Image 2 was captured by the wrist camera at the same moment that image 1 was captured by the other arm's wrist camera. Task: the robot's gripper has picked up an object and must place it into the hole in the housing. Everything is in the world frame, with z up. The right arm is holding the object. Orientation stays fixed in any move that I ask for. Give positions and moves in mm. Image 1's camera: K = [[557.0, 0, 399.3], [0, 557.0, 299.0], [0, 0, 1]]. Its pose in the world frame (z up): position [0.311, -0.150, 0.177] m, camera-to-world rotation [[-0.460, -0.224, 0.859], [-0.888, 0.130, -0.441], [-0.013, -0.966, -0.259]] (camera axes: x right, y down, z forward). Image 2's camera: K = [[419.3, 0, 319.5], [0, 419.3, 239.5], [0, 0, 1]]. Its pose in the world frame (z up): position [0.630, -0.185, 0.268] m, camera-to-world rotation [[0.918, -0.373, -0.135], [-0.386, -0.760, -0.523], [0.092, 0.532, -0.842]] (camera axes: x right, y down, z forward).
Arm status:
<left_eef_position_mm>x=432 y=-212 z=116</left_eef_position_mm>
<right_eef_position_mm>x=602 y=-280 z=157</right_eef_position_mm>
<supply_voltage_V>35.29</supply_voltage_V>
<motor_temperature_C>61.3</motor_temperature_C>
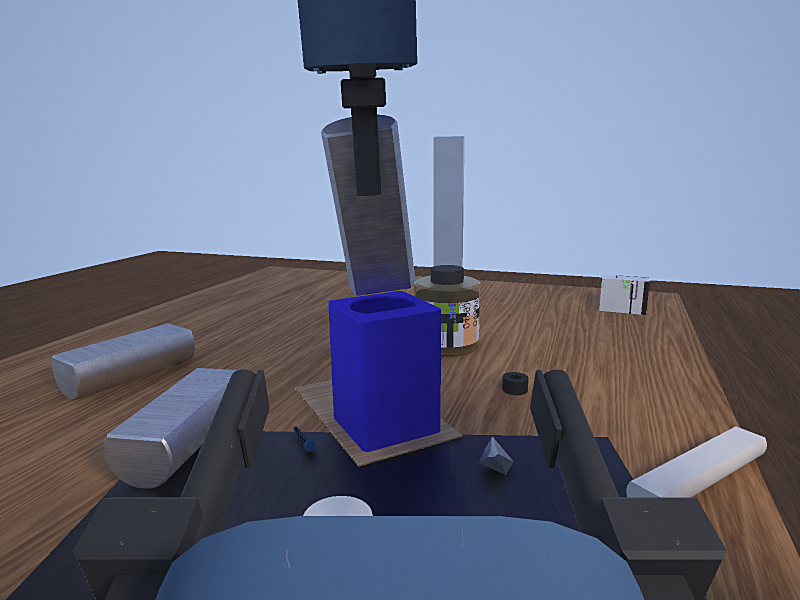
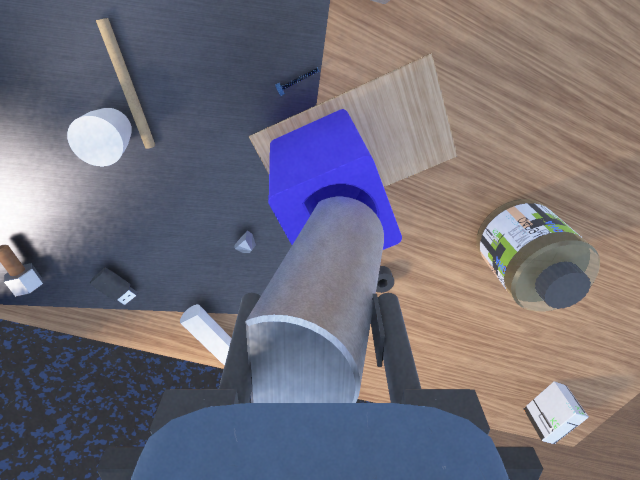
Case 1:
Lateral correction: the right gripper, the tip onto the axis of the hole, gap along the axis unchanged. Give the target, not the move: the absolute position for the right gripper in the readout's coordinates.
x=602 y=-280 z=157
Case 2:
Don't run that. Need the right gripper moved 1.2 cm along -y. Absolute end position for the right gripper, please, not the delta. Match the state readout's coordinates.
x=602 y=-292 z=157
